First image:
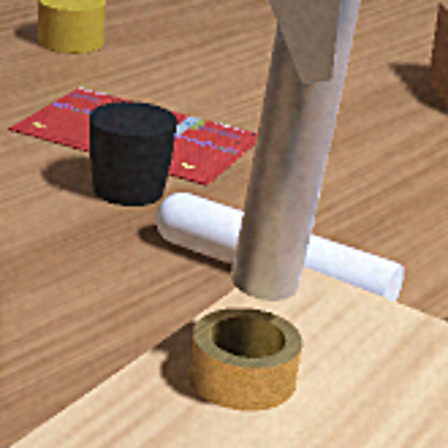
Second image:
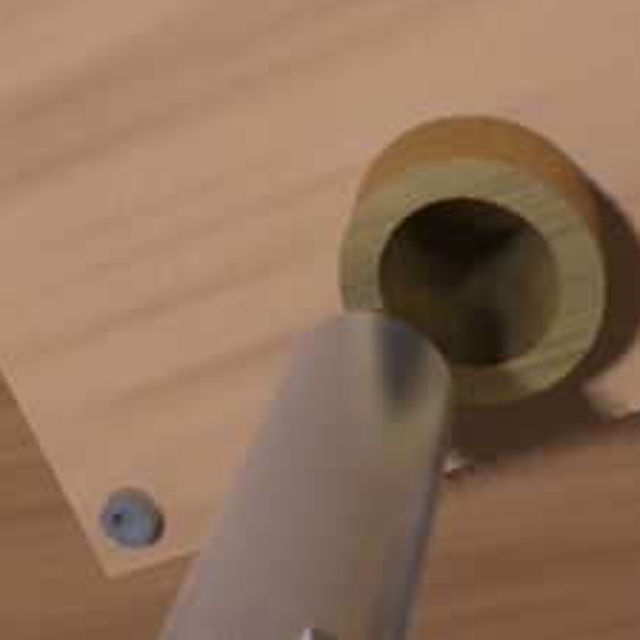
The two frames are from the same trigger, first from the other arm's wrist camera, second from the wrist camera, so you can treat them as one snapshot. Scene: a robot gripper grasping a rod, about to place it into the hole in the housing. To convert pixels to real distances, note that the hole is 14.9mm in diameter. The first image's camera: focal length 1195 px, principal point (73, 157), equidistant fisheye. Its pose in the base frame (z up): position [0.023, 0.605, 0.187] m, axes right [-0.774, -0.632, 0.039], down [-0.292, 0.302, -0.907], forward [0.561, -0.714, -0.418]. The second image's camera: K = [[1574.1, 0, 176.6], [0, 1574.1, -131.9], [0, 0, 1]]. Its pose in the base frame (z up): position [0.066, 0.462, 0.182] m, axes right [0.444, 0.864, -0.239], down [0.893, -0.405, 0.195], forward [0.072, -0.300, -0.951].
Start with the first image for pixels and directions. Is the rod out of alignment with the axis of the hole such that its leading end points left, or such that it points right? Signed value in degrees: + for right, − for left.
-4

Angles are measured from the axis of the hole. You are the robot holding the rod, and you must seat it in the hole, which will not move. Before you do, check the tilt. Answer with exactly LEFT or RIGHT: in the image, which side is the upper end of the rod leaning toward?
RIGHT

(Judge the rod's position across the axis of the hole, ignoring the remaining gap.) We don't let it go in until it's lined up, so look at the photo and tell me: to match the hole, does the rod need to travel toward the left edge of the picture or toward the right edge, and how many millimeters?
Toward the left edge, 2 mm

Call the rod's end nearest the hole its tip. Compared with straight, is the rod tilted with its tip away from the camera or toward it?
It's tilted with its tip away from the camera.

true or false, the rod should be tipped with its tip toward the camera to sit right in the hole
true

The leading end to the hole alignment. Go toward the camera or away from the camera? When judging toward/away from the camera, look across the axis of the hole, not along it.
Toward

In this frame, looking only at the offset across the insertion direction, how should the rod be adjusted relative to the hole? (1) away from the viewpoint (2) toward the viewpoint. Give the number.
2
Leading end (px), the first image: (265, 280)
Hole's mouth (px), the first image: (248, 336)
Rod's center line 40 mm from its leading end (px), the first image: (301, 100)
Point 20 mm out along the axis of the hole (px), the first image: (259, 247)
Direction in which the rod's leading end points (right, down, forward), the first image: [-0.09, 0.87, 0.48]
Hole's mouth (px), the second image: (468, 283)
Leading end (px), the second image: (368, 396)
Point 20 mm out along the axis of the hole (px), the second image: (450, 410)
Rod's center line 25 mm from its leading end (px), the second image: (313, 564)
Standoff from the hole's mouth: 7 mm
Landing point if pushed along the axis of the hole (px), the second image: (379, 350)
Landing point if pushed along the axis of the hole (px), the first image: (260, 312)

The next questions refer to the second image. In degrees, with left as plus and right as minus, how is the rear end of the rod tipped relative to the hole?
+2°

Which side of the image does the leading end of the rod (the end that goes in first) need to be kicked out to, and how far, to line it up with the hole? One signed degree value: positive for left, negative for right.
2°

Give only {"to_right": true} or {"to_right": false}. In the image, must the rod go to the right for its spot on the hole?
{"to_right": true}

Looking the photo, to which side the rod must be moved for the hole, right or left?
Right
